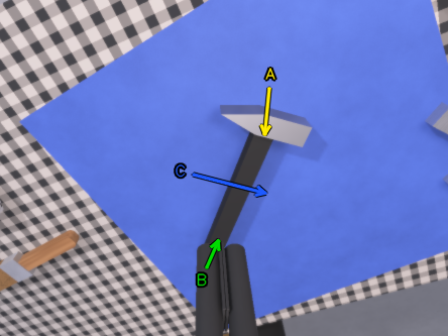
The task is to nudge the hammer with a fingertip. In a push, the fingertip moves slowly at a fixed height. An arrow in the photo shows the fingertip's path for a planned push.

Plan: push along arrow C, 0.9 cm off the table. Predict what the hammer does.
It slides, and turns counterclockwise by about 35° (seen from above).
